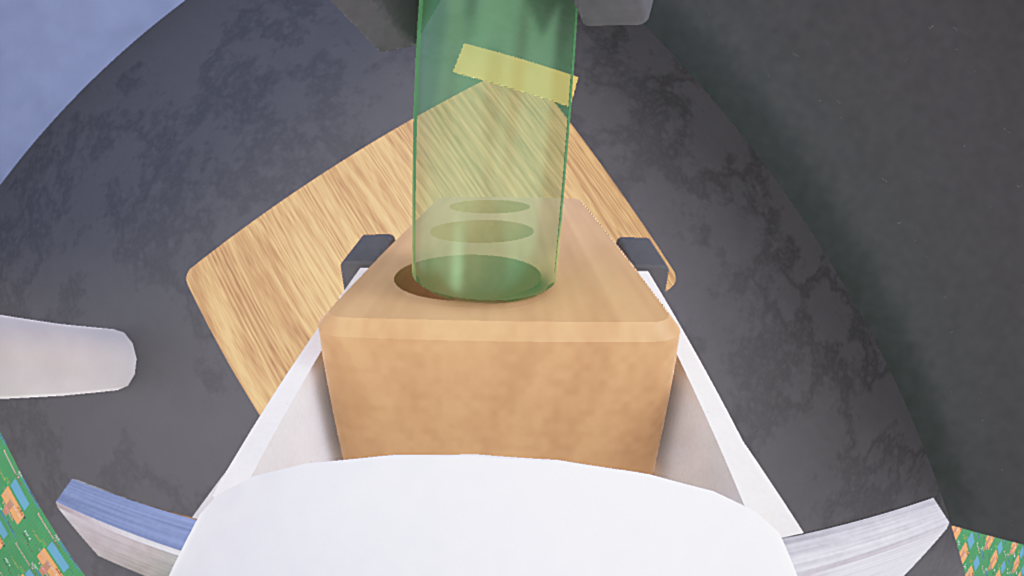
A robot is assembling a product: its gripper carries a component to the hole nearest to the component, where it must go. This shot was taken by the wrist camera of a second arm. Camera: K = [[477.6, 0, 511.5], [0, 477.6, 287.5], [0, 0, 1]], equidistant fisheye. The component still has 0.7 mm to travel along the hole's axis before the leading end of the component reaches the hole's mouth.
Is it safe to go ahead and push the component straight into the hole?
No. Swing the component's back end 2.6° left and 2.0° farther from the camera, pivoting on its tip. Shift the component 3 mm left and 4 mm farther from the camera. Then push it straight in.
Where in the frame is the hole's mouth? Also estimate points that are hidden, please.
(467, 274)
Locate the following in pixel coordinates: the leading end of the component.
(484, 277)
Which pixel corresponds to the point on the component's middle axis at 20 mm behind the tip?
(489, 156)
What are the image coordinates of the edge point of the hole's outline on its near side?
(466, 300)
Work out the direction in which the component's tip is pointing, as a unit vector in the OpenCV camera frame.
[-0.06, 0.93, 0.36]
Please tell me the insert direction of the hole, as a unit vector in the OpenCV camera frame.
[-0.01, 0.94, 0.33]
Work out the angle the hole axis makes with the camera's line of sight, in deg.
72.1
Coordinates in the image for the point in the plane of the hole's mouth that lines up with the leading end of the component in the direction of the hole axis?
(484, 281)
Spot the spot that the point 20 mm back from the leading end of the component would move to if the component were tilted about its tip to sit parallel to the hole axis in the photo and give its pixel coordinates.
(483, 155)
